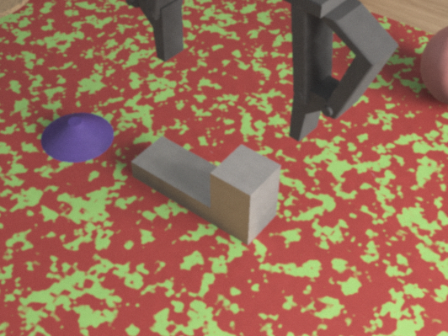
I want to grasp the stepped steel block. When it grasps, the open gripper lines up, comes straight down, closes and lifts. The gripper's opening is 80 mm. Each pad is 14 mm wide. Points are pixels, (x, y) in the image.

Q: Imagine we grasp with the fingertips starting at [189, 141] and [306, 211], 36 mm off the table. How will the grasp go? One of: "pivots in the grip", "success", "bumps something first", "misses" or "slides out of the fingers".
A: success
